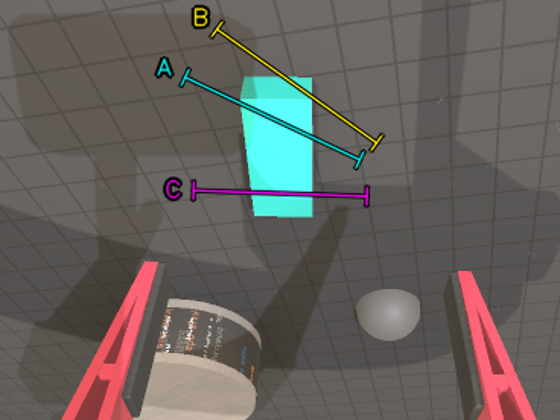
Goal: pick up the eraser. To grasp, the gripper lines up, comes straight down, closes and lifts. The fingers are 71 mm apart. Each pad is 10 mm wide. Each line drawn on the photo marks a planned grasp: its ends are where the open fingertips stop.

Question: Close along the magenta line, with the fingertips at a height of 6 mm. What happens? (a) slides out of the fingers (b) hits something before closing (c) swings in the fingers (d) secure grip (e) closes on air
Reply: d
